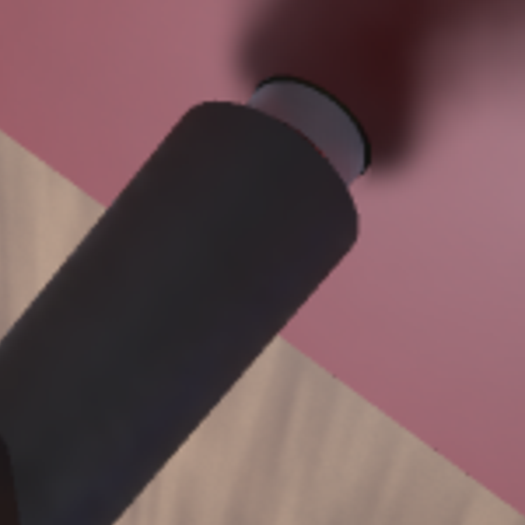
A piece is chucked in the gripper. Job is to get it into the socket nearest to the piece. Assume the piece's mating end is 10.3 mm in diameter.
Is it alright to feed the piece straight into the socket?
Yes. It's lined up and straight, so slide it straight in.
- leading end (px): (310, 129)
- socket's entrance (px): (311, 128)
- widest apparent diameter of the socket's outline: 134 px
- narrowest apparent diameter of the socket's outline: 75 px
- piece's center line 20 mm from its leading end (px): (163, 305)
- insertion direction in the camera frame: [0.62, -0.67, 0.41]
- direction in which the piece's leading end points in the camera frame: [0.62, -0.67, 0.41]
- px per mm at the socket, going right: 12.8
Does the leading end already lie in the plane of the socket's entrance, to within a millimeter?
yes
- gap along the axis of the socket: 0.2 mm
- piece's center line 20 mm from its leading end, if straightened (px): (163, 305)
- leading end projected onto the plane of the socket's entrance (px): (311, 128)
